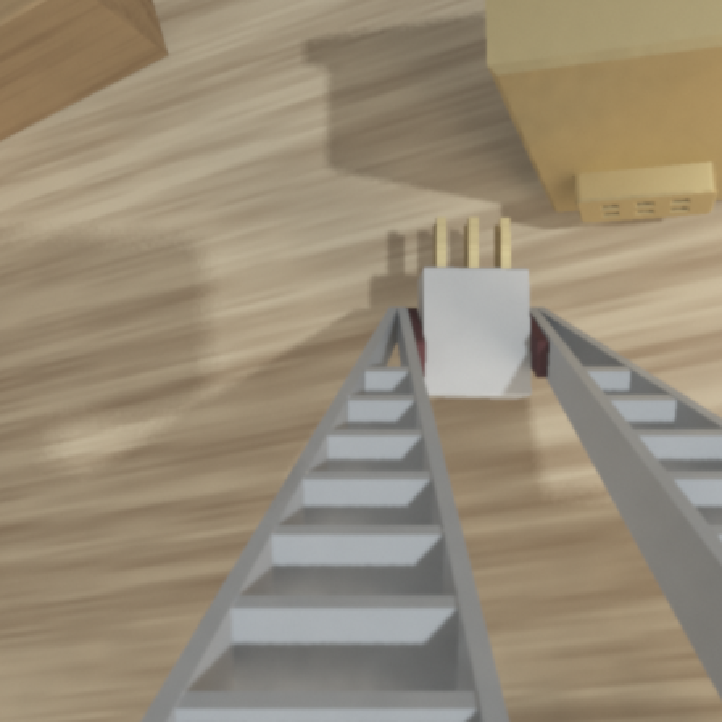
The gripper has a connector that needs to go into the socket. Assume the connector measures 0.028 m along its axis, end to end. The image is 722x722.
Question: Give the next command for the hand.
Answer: Twist the connector 19° anticlockwise, as seen from its tail end. Shift the connector 26.9 mm to the right and 1.4 mm toward the viewer. Then guide it straight in.
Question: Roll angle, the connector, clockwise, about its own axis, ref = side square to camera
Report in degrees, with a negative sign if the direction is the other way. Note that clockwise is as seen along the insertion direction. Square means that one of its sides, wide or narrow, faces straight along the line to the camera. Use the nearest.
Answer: 8
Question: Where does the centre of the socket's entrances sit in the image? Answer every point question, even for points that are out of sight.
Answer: (644,208)
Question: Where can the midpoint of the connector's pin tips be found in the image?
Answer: (470,222)
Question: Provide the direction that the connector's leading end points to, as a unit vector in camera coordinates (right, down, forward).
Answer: [0.02, -0.98, 0.19]
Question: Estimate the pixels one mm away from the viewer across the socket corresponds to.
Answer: 1.6
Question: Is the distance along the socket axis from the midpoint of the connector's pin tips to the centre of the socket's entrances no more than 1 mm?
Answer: yes
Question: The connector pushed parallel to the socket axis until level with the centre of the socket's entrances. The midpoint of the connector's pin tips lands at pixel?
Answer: (470,220)
